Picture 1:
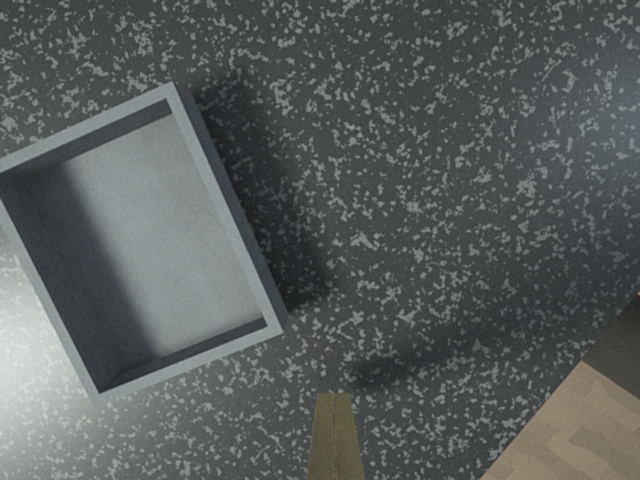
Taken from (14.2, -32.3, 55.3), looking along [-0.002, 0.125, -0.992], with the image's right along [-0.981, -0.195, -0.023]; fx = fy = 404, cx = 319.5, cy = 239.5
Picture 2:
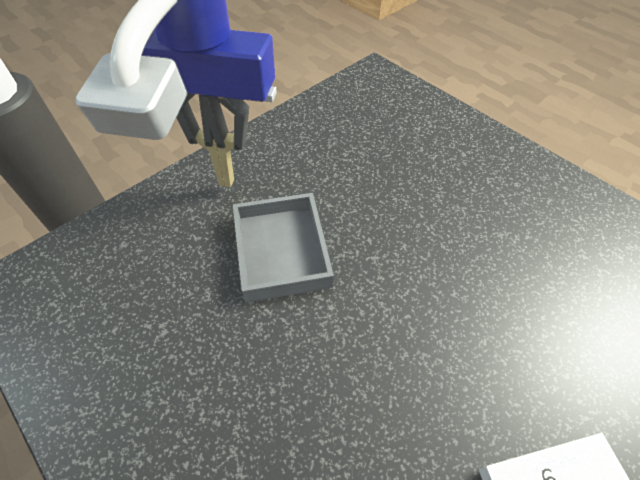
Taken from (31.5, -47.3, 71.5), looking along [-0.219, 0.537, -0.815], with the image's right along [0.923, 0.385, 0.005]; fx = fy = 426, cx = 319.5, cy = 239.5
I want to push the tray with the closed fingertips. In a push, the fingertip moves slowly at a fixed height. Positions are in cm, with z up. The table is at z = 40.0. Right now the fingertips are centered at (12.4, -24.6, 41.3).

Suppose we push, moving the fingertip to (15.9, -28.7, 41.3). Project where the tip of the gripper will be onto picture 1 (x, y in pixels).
(262, 281)

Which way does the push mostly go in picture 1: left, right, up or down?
up

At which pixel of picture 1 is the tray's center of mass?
(148, 247)

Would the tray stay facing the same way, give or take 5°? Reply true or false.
false

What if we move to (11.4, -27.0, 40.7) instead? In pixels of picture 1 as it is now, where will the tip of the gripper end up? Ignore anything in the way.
(374, 344)
